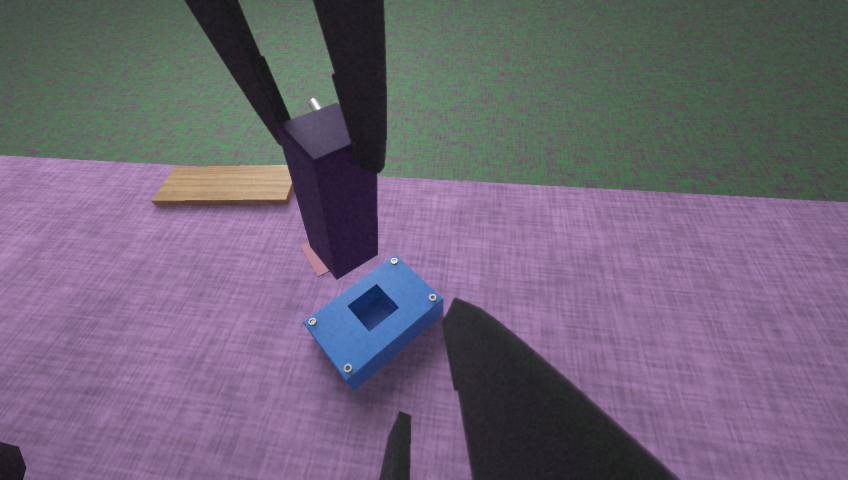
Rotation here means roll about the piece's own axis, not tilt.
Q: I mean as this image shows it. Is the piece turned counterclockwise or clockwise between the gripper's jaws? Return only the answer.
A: Clockwise
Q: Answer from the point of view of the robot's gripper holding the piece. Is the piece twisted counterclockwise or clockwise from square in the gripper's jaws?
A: Clockwise
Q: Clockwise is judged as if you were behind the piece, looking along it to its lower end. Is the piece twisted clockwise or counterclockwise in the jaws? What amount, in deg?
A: Clockwise, 22°
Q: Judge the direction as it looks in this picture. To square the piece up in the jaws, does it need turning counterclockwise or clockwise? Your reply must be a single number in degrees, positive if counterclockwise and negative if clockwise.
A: 22
